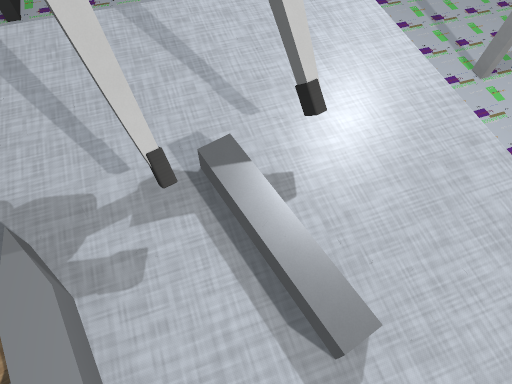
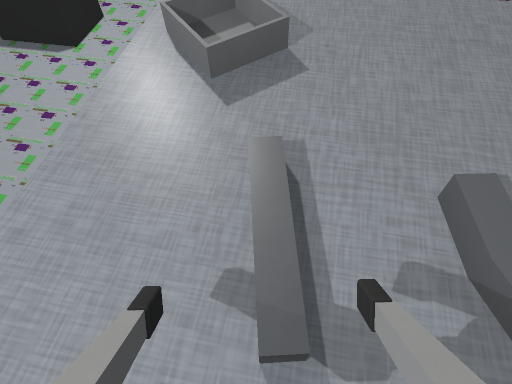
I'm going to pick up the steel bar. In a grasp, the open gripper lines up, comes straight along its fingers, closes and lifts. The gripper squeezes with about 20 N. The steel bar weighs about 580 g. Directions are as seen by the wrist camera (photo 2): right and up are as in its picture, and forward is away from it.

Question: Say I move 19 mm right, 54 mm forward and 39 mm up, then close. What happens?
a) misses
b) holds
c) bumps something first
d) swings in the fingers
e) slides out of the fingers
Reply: b

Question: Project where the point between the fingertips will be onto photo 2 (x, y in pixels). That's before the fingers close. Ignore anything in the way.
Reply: (288, 210)

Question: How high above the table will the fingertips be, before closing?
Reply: 12 mm

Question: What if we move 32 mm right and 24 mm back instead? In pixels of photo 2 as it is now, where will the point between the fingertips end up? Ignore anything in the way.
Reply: (337, 315)

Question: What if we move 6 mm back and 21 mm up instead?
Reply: (259, 255)

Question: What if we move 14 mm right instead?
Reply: (288, 296)

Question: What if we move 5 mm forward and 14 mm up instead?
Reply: (259, 264)

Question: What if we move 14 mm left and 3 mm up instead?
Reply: (231, 290)
